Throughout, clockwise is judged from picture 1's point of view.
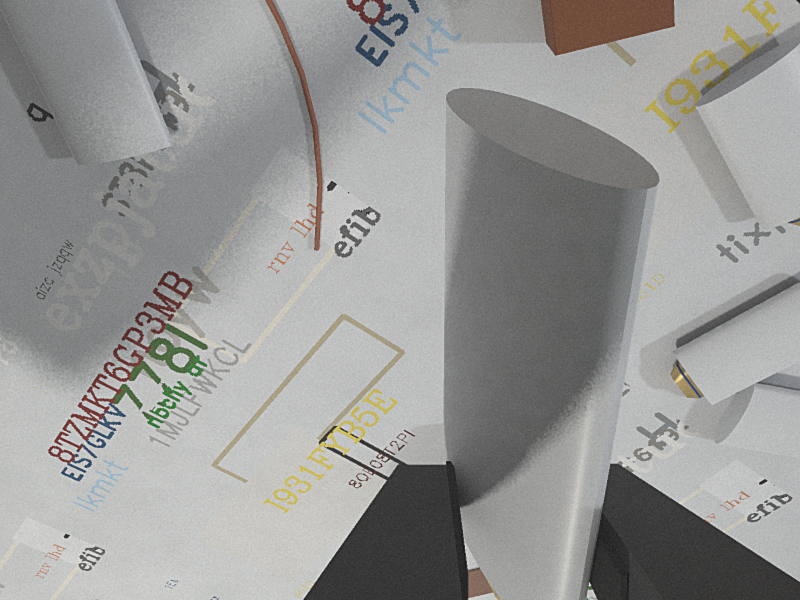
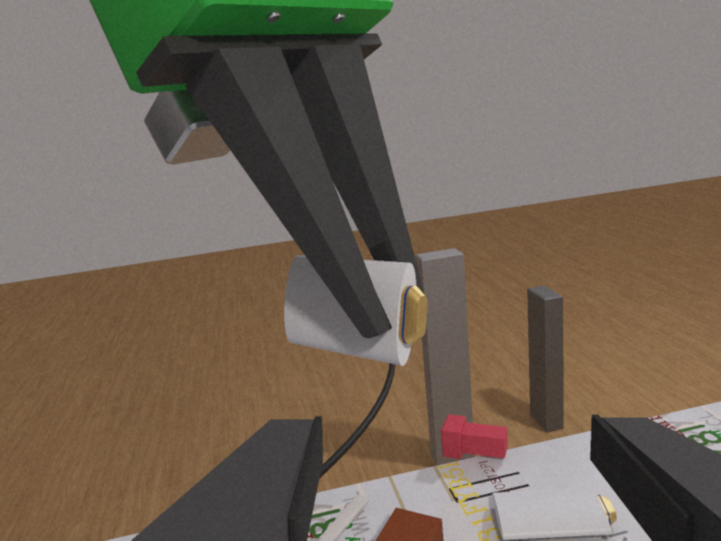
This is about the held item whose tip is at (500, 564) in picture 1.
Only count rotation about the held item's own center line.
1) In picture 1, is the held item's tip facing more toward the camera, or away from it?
Away
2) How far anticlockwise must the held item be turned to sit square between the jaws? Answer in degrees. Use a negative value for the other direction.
-19
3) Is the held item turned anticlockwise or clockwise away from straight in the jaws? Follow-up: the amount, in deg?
Anticlockwise, 19 deg
